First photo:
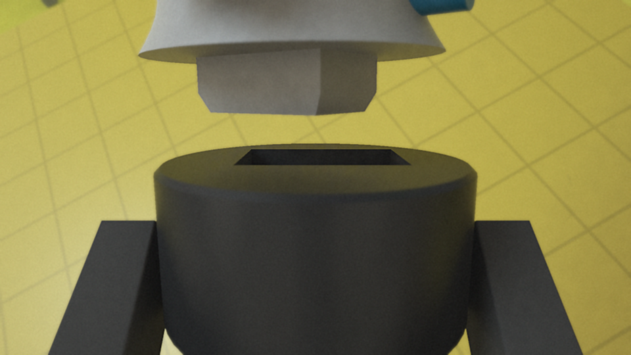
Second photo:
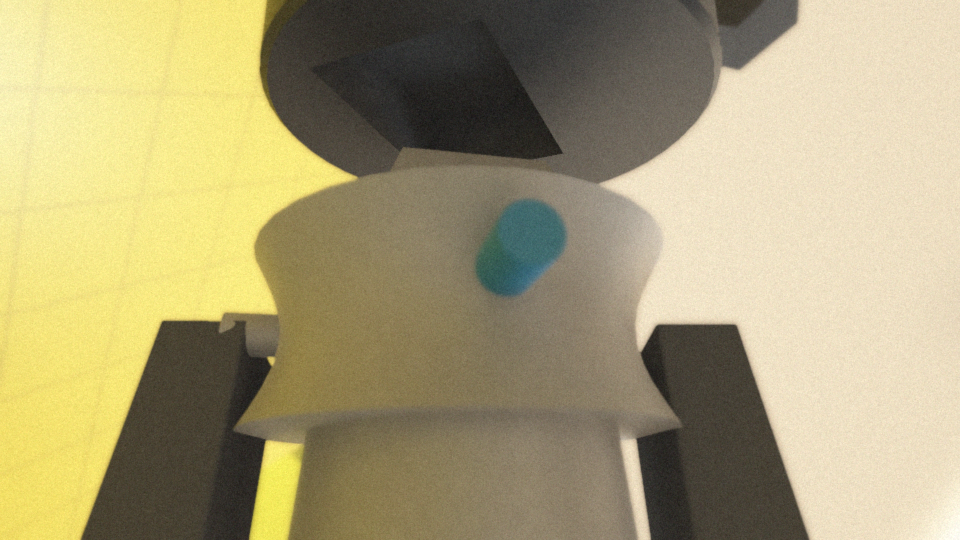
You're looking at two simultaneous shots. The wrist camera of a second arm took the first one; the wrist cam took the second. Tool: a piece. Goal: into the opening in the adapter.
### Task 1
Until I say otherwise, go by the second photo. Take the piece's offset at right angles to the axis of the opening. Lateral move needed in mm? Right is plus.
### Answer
-0.9 mm

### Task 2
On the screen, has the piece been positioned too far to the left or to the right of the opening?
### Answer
It has been positioned too far to the right.

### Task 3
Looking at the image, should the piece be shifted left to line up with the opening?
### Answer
Yes

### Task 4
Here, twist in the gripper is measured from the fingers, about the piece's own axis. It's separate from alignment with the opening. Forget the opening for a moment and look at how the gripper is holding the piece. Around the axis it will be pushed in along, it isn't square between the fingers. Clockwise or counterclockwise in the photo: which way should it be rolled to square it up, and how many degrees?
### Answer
counterclockwise, 10 degrees

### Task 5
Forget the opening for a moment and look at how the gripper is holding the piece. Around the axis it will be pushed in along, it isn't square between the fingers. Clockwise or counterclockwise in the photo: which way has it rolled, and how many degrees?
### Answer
clockwise, 10 degrees

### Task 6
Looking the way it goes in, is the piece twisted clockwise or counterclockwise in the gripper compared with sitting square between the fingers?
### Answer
It's twisted clockwise in the gripper.

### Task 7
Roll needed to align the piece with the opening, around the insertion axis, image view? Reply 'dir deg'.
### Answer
ccw 35

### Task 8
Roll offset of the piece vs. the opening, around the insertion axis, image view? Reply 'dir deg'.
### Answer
cw 35

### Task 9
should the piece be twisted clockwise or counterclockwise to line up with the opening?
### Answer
counterclockwise

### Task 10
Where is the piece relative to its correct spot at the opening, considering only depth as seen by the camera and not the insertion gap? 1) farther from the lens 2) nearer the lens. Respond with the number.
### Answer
1
